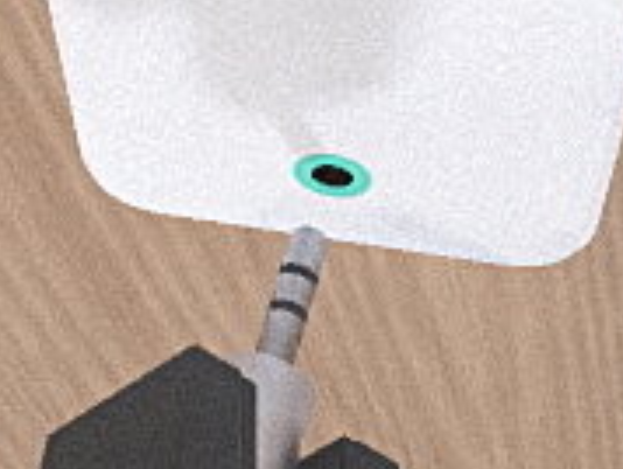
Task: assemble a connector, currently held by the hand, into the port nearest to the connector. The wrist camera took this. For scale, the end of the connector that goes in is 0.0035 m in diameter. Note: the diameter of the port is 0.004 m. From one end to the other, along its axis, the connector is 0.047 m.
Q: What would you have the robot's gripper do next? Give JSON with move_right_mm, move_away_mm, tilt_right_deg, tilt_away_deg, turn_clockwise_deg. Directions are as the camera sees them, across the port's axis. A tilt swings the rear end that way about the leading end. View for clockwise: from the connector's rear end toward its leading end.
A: {"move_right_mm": 1.2, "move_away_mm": -1.1, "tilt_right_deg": 7, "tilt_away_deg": 3, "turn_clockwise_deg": 0}
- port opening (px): [332, 175]
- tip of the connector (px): [311, 233]
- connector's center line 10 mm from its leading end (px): [281, 334]
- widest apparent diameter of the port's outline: 43 px
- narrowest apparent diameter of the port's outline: 22 px
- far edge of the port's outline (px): [330, 186]
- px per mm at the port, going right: 10.7
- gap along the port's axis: 5.5 mm
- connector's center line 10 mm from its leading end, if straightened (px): [295, 341]
